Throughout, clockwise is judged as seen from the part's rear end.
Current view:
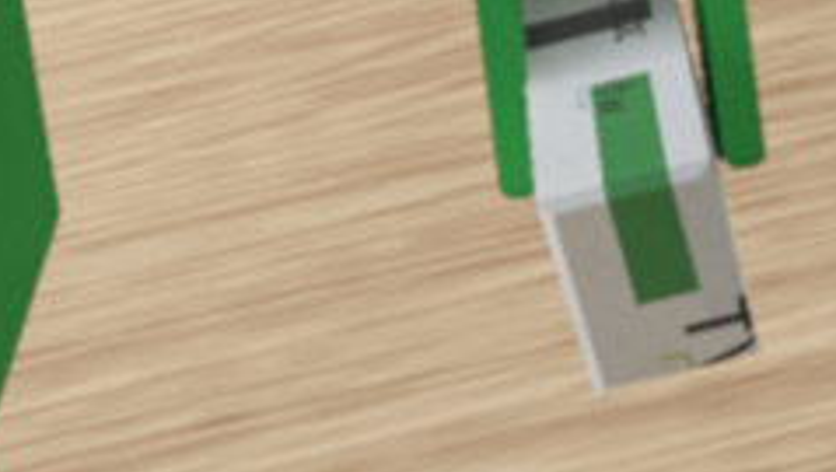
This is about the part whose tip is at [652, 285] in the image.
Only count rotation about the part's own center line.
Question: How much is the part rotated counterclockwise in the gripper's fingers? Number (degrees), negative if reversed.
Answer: -7.7
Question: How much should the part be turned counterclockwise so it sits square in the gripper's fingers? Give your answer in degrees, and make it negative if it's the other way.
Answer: 7.7
